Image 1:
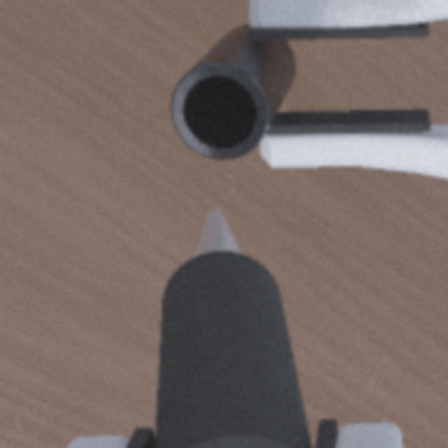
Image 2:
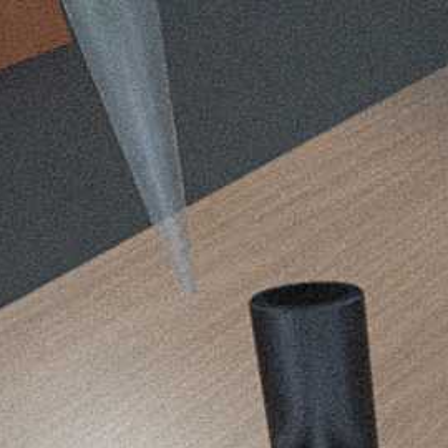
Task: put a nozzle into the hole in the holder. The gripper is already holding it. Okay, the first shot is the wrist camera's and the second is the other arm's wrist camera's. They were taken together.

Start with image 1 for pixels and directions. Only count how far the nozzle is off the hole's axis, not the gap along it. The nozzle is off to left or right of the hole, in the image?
Left

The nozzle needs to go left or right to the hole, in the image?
Right

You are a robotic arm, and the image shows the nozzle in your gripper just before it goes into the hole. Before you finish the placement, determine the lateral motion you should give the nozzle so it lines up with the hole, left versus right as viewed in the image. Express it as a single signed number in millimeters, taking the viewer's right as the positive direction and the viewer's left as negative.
+2.2 mm

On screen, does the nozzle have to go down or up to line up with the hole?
Up

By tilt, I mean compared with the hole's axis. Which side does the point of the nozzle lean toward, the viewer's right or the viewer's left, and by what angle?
The viewer's left, 11°

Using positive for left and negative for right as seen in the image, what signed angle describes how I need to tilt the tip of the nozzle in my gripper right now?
-11°

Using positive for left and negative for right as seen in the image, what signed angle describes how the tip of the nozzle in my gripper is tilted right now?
11°
